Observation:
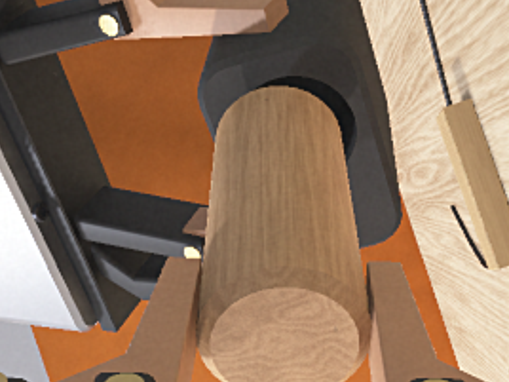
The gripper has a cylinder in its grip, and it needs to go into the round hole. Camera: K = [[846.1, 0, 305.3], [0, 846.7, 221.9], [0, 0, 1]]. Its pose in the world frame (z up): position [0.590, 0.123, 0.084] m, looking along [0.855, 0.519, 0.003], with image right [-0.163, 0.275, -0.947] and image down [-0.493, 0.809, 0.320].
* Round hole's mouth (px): (295, 133)
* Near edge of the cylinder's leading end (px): (282, 91)
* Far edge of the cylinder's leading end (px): (274, 184)
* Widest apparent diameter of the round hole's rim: 123 px
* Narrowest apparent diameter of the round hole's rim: 109 px
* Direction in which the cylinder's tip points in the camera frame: [-0.04, -0.55, 0.83]
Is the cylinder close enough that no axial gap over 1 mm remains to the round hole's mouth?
No
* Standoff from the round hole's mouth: 4.5 mm
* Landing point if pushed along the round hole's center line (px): (279, 128)
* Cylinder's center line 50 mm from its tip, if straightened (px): (261, 296)
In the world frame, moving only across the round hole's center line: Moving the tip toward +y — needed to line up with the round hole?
Yes
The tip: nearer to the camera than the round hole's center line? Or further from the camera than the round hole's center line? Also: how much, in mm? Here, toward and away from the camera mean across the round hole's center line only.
Nearer, 0.6 mm
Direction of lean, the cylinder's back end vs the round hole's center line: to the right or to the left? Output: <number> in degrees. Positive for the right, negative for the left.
3.6
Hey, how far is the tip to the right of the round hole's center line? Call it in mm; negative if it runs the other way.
-3.2
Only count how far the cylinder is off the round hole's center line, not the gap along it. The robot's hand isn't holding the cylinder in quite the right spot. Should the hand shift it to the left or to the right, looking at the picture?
It should shift it to the right.
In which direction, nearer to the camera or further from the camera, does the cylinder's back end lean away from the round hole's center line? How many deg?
Further, 0.2 degrees
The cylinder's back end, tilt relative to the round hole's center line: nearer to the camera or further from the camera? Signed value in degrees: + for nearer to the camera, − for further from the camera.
-0.2
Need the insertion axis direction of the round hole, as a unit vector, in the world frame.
[0.98, 0.00, -0.19]
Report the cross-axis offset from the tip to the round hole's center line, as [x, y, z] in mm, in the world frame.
[-0.5, 1.8, -2.7]
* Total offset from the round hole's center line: 3.3 mm
